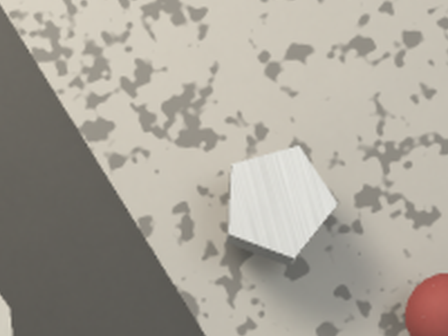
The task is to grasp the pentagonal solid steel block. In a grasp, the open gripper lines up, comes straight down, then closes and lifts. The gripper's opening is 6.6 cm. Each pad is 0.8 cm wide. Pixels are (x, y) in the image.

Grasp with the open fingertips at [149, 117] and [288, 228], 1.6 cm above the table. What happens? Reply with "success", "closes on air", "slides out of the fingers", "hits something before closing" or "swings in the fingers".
hits something before closing
